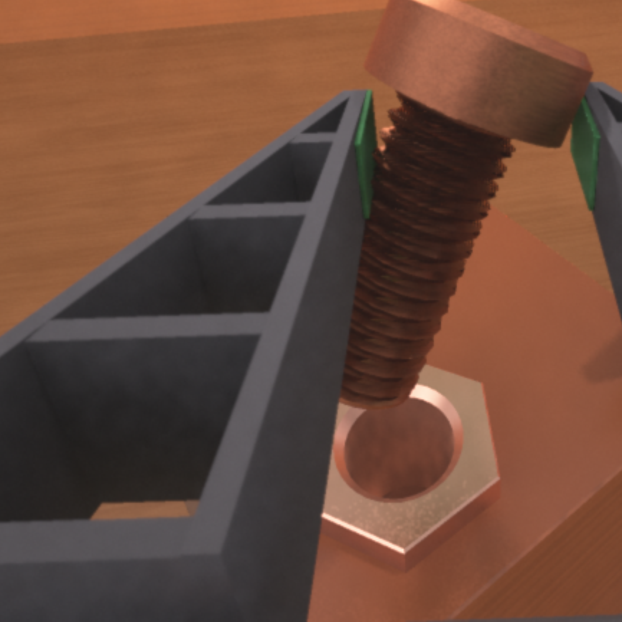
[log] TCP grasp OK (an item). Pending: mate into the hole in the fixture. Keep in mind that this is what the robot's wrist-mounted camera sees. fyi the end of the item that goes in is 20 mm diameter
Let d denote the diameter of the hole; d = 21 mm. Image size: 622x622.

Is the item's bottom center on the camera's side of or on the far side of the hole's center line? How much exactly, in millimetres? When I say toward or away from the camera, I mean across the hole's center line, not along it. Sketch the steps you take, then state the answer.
Bottom at (353, 369), hole at (398, 438)
Gap along the axis ≈ 30.4 mm
Pushed straight in, it lands at (371, 489)
Its miss has a component of 44.5 px towards the camera
Scale that way ≈ 5.1 px/mm
Offset = 44.5 / 5.1 = 8.7 mm
=> camera's side, 8.7 mm
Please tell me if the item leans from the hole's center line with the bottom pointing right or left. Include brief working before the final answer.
Bottom at (353, 369)
50 mm back along its center line: (476, 71)
If it were straight, that would be at (310, 78)
The difference has a component of 173.9 px right
At about 7.55 px/mm, that's 173.9 / 7.55 = 23.0 mm
Its top leans asin(23.0 / 50) = 27° that way, so its bottom points left
=> left
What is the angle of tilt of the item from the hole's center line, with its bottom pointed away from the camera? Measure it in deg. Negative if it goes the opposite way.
-14
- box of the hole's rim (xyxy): [343, 390, 454, 492]
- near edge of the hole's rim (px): (406, 491)
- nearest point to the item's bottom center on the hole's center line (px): (385, 320)
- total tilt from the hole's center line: 31 degrees
